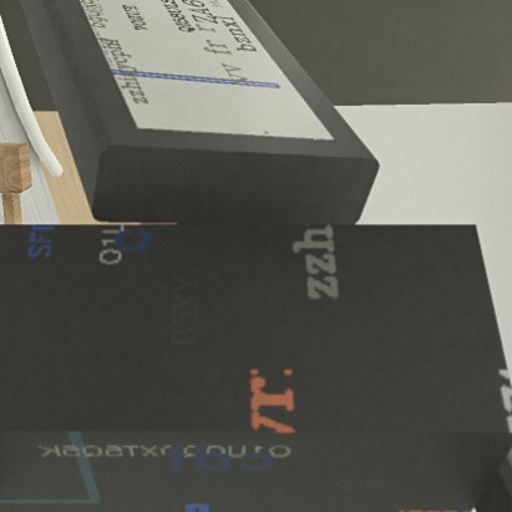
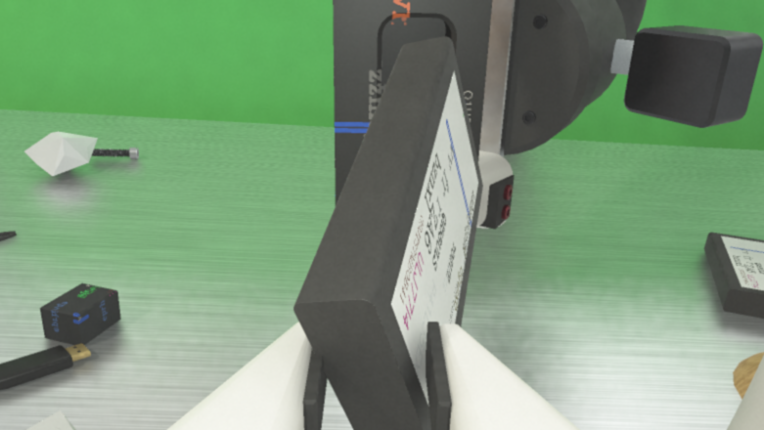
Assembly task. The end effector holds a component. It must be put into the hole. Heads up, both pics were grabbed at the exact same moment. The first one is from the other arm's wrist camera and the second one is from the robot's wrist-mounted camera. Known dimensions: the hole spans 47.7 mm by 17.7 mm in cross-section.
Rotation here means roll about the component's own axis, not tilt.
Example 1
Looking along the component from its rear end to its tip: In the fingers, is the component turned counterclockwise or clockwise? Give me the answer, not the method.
Counterclockwise
